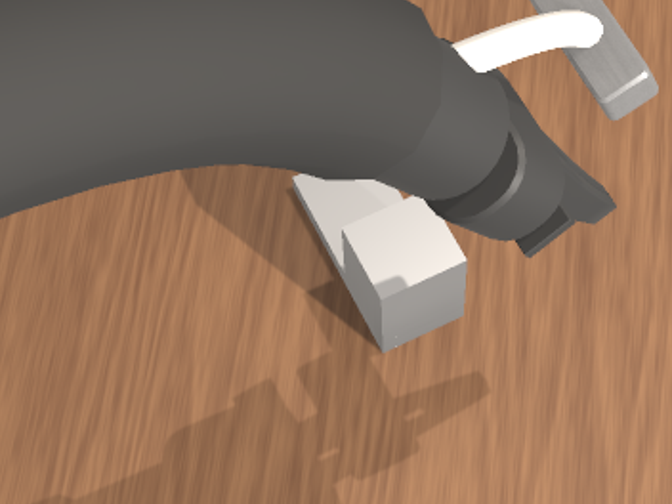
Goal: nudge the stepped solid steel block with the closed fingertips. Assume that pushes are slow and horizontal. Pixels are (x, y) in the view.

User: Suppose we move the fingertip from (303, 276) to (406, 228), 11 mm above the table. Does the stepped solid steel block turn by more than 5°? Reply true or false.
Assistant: true
